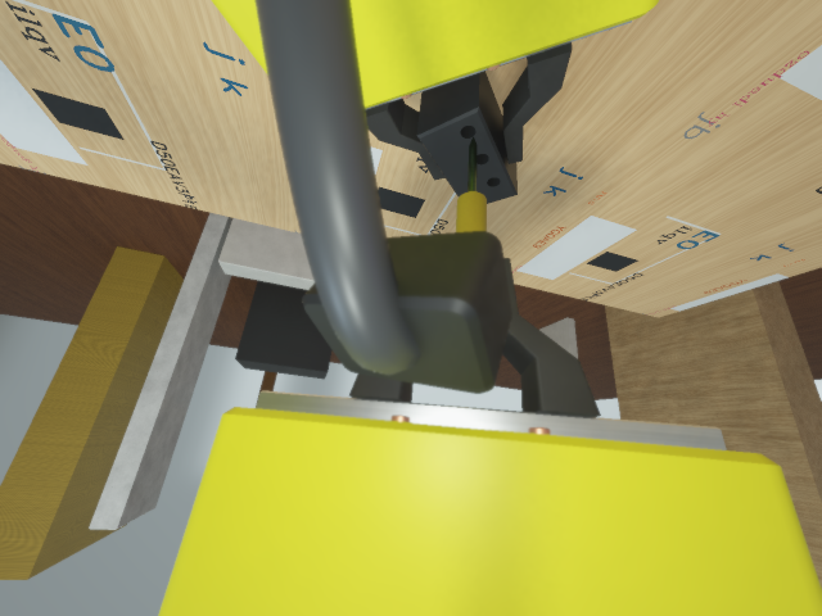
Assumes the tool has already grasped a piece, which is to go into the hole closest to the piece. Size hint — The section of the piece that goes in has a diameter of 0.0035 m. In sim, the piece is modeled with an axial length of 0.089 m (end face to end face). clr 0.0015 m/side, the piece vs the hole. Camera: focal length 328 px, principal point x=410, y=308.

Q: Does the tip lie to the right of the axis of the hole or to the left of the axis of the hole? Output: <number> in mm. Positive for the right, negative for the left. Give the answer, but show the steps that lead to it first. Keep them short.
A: Tip at x=473, y=137, hole at x=468, y=132
Gap along the axis ≈ 2.7 mm
Pushed straight in, it lands at x=473, y=132
Its miss has a component of 5.5 px to the right
Scale that way ≈ 2.37 px/mm
Offset = 5.5 / 2.37 = 2.3 mm
So: 2.3
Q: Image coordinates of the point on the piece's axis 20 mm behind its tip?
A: x=472, y=173
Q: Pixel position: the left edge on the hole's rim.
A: x=460, y=132
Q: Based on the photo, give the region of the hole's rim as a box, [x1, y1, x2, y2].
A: [460, 125, 475, 138]
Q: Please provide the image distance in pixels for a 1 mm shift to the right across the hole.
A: 2.4
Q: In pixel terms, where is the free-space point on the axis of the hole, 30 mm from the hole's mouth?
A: x=466, y=187
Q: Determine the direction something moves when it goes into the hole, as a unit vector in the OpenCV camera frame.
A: [0.09, -0.93, 0.37]
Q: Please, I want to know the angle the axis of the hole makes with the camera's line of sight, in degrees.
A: 40 degrees
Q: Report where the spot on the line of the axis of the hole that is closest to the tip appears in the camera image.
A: x=467, y=136
